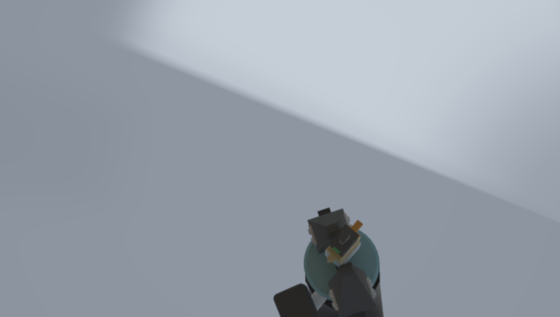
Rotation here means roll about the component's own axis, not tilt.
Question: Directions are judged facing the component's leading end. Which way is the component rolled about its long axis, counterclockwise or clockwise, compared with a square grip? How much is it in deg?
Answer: 30.7° counterclockwise
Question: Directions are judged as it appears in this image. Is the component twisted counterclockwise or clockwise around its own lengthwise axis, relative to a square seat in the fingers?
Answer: Counterclockwise
